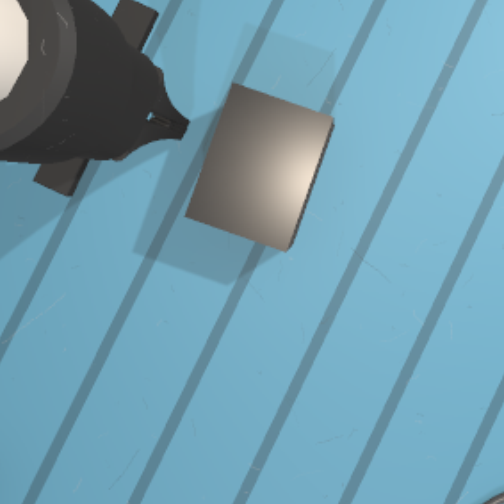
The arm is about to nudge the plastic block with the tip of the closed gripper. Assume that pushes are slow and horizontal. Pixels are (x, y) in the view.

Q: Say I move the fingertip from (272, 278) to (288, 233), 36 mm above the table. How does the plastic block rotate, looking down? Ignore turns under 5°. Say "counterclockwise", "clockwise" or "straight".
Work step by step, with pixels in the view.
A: In the view, it goes mostly up.
The center of mass is at (264, 168).
The push's line passes right of the center of mass.
Pushing up, right of the center of mass, turns it counterclockwise.
Answer: counterclockwise
